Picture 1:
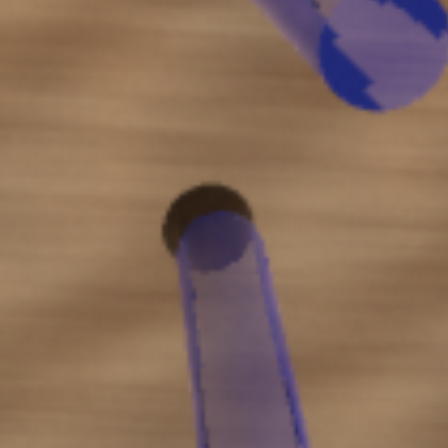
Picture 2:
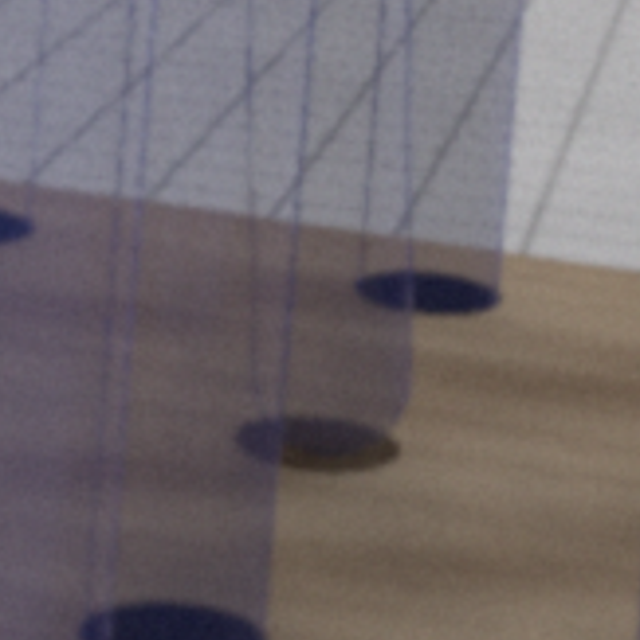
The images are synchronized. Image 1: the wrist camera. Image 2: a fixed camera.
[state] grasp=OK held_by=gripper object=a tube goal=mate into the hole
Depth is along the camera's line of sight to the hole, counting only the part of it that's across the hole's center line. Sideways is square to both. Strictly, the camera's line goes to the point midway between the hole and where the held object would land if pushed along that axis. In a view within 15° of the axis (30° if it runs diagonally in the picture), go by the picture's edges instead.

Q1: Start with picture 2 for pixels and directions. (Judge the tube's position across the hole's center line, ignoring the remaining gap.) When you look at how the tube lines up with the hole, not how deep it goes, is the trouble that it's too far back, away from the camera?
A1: No
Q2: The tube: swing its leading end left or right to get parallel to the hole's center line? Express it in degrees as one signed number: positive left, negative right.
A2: 5
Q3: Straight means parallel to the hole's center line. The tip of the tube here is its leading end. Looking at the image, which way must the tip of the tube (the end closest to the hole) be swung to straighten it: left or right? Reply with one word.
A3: left
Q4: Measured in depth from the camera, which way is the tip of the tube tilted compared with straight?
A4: Away from the camera
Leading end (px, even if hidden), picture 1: (218, 241)
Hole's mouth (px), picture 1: (208, 228)
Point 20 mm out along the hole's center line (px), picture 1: (240, 296)
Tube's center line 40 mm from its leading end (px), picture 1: (249, 425)
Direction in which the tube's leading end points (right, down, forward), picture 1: [0.08, -0.47, 0.88]
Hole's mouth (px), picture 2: (316, 443)
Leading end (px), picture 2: (332, 449)
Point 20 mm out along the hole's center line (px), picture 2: (348, 60)
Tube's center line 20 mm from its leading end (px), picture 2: (328, 67)
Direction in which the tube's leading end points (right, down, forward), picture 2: [0.01, 0.98, 0.18]
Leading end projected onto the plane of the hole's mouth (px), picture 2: (332, 454)
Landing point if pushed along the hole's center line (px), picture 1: (218, 240)
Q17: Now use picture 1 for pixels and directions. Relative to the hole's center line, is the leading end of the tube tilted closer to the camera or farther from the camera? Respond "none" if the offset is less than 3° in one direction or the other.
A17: none
